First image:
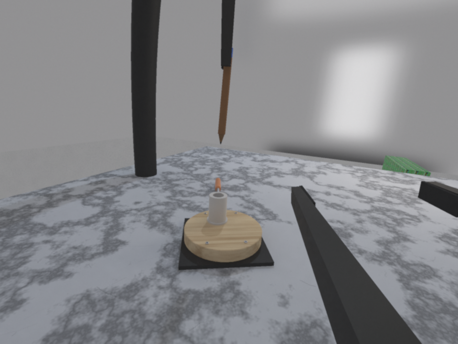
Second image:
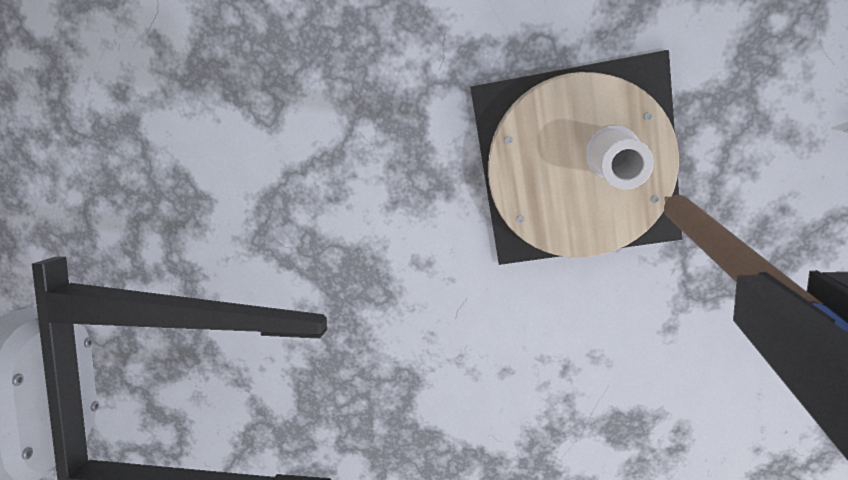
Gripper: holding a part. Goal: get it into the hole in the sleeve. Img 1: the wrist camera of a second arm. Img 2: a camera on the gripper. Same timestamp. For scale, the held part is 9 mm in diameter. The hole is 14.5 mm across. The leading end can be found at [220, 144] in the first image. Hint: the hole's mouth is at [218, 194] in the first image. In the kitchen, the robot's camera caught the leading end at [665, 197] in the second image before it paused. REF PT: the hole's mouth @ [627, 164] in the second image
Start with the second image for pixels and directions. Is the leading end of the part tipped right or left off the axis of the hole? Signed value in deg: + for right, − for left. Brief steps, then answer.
Leading end at [665, 197]
50 mm back along its center line: [720, 245]
If it were straight, that would be at [713, 237]
The difference has a component of 8.8 px right
At about 3.67 px/mm, that's 8.8 / 3.67 = 2.4 mm
Its back end leans asin(2.4 / 50) = 3° that way, so its leading end points left
Answer: -3
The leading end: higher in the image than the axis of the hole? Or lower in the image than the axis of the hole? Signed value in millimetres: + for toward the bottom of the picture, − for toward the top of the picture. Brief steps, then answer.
Leading end at [665, 197], hole at [627, 164]
Gap along the axis ≈ 66.4 mm
Pushed straight in, it lands at [627, 164]
Its miss has a component of 0.1 px toward the bottom of the picture
Scale that way ≈ 2.14 px/mm
Offset = 0.1 / 2.14 = 0.0 mm
Answer: 0.0
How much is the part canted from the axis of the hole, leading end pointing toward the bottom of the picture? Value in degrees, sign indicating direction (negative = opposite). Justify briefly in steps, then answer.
Leading end at [665, 197]
50 mm back along its center line: [720, 245]
If it were straight, that would be at [713, 237]
The difference has a component of 7.1 px toward the bottom of the picture
At about 3.39 px/mm, that's 7.1 / 3.39 = 2.1 mm
Its back end leans asin(2.1 / 50) = 2° that way, so its leading end points toward the top of the picture
Answer: -2
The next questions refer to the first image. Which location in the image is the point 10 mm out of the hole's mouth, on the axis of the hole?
[218, 187]
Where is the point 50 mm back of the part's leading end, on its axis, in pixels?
[224, 101]
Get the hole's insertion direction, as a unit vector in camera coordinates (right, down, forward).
[-0.05, 0.96, 0.28]
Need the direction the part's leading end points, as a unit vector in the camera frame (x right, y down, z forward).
[-0.10, 0.97, 0.23]
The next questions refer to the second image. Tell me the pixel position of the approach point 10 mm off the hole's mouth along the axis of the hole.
[632, 168]
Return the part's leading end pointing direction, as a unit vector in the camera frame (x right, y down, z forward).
[0.06, -0.34, 0.94]
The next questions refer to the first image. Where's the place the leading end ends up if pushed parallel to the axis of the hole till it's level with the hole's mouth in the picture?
[218, 194]
